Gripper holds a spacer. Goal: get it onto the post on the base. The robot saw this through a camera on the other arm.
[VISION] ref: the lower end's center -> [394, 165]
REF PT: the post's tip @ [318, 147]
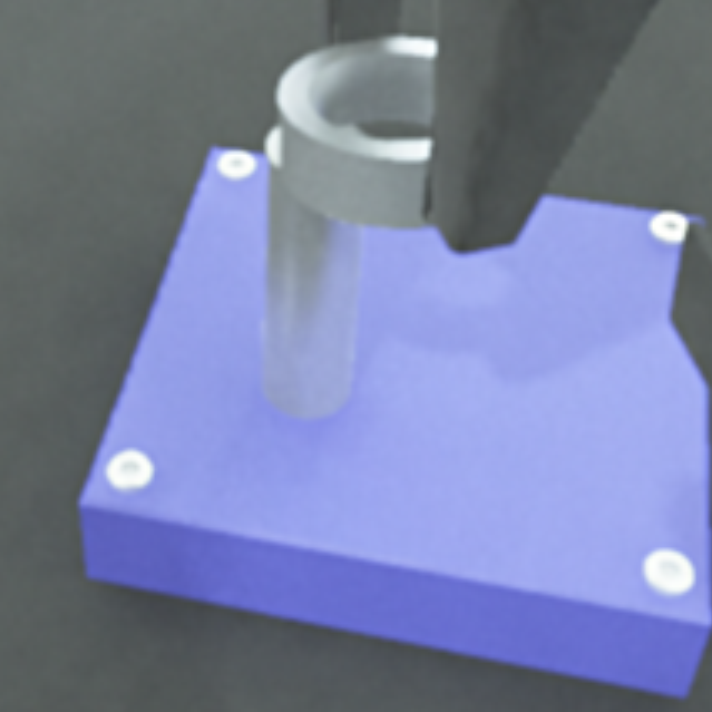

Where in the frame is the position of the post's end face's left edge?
[267, 144]
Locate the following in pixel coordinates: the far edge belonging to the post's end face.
[321, 116]
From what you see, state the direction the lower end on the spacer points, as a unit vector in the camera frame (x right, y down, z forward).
[0.03, 0.84, 0.55]
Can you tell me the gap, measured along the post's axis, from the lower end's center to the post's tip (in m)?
0.0028
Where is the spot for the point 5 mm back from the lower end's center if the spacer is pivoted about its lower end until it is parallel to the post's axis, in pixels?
[397, 133]
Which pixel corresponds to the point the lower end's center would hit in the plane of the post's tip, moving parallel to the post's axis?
[393, 183]
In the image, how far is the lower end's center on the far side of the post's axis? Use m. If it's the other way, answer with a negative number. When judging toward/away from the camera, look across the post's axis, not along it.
-0.0059
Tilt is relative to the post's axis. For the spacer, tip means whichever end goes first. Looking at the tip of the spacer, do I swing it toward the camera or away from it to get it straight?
Away
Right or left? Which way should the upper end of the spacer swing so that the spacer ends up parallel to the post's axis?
Right
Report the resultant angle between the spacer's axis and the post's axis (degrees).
7.2
